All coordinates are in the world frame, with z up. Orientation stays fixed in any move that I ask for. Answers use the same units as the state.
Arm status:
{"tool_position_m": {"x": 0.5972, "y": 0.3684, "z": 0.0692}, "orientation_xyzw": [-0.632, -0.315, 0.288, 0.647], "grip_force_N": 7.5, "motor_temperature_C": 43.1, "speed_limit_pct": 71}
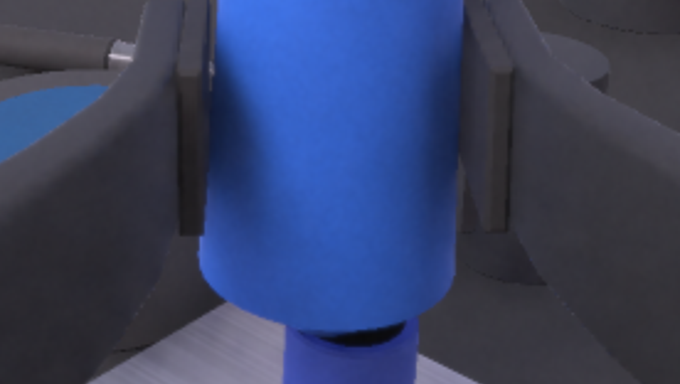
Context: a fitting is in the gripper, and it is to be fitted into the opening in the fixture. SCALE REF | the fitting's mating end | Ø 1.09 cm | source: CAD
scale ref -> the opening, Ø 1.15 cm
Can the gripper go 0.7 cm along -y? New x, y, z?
{"x": 0.5972, "y": 0.3614, "z": 0.0692}

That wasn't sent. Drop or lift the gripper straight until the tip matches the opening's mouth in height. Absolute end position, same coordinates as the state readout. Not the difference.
{"x": 0.5972, "y": 0.3684, "z": 0.0691}
